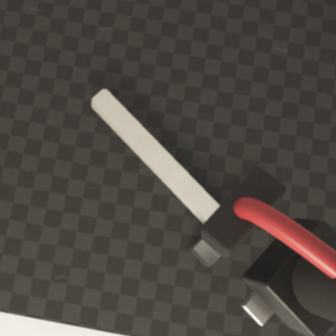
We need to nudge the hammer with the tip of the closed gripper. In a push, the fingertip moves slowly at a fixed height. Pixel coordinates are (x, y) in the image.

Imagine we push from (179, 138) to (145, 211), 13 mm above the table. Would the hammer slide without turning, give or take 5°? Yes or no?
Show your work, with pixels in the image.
In the image, it goes mostly down.
The center of mass is at (217, 223).
The push's line passes left of the center of mass.
Pushing down, left of the center of mass, turns it counterclockwise.
Answer: No
